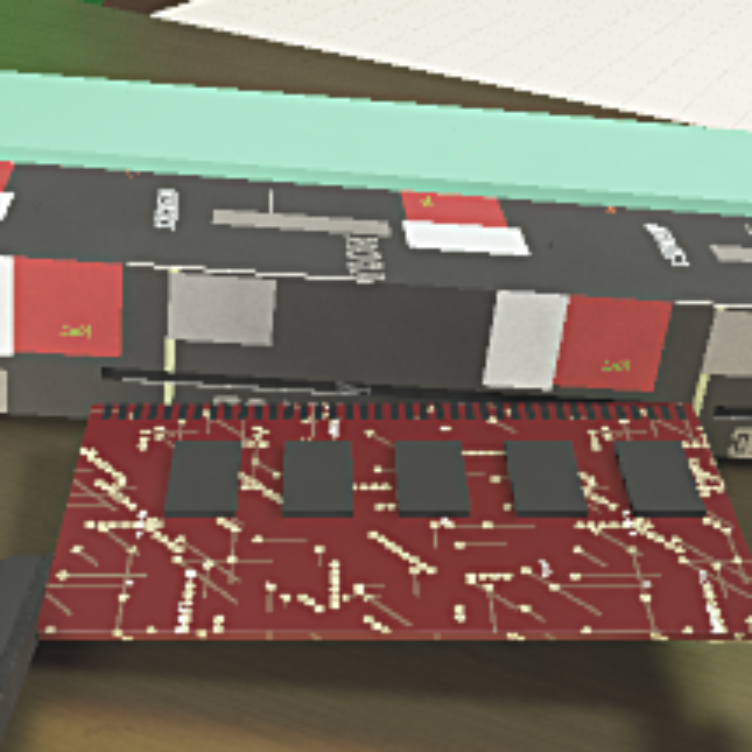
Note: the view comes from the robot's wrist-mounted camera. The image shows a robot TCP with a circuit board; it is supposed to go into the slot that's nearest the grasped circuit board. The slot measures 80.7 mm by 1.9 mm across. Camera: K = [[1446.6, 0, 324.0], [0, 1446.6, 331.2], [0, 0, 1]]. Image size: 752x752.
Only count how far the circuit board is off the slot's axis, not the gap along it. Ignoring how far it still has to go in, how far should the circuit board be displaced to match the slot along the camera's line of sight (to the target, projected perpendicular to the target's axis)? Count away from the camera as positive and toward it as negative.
+2.5 mm
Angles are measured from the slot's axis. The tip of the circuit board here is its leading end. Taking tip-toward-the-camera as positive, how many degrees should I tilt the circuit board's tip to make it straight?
-4 degrees
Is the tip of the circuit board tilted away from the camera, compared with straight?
No
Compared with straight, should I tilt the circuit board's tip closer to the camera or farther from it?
Farther from the camera.
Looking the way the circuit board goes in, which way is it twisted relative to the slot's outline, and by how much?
Counterclockwise, 6°
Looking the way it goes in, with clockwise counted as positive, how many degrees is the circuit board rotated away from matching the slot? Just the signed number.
-6
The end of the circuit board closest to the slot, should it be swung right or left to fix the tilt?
It should be swung left.
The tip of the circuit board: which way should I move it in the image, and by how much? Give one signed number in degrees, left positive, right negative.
3°
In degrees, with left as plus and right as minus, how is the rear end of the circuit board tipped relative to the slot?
+3°
